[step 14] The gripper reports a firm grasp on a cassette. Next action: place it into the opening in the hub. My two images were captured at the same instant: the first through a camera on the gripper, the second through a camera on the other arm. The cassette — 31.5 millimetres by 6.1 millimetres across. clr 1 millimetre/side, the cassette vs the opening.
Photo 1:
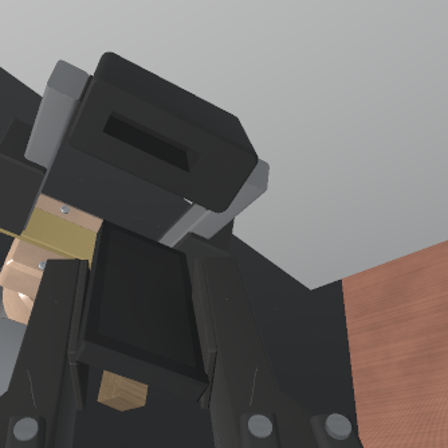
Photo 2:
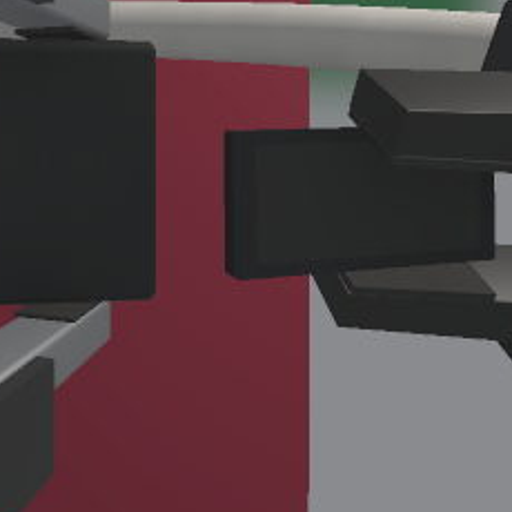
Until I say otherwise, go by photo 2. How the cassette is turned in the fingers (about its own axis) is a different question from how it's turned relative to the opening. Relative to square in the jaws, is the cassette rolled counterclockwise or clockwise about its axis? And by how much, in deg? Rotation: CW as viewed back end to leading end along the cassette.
25° clockwise
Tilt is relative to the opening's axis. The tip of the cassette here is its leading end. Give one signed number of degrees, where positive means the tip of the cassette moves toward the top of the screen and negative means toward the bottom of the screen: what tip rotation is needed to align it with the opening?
2
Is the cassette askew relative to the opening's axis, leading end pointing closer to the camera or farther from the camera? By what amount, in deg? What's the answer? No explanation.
5° closer
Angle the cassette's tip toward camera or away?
away
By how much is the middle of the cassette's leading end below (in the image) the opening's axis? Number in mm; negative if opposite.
13.1
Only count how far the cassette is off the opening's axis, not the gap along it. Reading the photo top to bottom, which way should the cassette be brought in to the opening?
Toward the top
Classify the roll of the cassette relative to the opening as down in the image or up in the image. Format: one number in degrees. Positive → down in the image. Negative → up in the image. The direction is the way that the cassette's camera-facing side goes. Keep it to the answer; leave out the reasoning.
1
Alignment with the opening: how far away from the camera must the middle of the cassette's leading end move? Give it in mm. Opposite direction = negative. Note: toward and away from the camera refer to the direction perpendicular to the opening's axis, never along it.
29.7
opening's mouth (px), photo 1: [152, 142]
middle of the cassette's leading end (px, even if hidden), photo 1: [141, 242]
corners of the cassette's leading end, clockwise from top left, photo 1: [105, 221], [182, 253], [176, 263], [99, 231]
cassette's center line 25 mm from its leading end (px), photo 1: [142, 280]
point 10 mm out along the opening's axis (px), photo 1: [152, 154]
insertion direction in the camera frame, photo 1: [0.00, -0.53, 0.85]
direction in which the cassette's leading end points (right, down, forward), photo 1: [-0.01, -0.45, 0.89]
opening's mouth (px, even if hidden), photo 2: [144, 149]
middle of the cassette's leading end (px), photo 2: [228, 204]
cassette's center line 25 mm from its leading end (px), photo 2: [332, 198]
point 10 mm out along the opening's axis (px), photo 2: [181, 149]
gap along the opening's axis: 11.7 mm
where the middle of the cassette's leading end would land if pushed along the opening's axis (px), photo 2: [175, 205]
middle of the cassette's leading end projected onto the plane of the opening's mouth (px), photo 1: [142, 225]
